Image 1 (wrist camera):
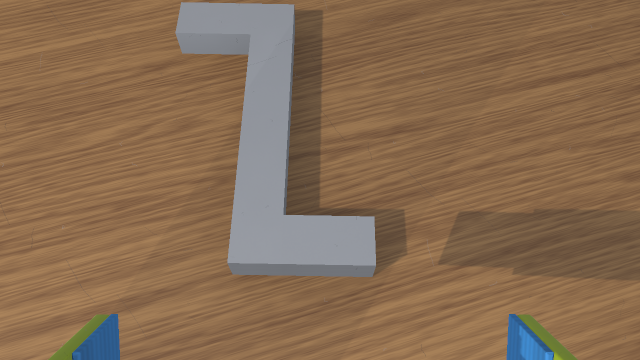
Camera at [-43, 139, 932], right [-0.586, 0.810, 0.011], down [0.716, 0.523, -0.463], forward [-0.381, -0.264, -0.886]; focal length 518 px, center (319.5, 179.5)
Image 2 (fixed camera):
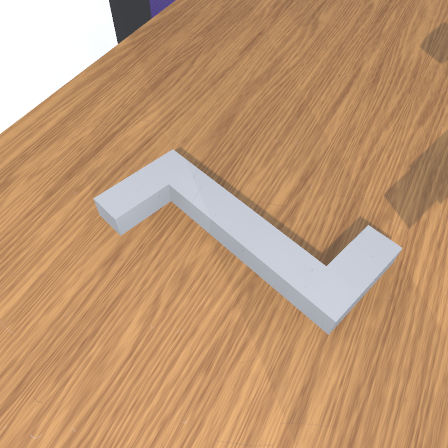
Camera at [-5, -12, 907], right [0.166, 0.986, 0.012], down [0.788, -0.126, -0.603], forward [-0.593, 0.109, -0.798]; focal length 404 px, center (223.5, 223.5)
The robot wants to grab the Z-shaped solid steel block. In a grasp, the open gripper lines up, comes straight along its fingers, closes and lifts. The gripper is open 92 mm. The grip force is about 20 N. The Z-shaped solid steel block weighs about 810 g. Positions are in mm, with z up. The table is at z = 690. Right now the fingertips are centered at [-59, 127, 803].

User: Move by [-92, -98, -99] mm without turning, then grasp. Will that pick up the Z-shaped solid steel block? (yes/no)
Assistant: yes

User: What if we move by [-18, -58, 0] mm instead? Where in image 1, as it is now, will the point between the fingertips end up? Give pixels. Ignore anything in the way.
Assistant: [186, 178]

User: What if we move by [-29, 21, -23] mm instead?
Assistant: [434, 329]
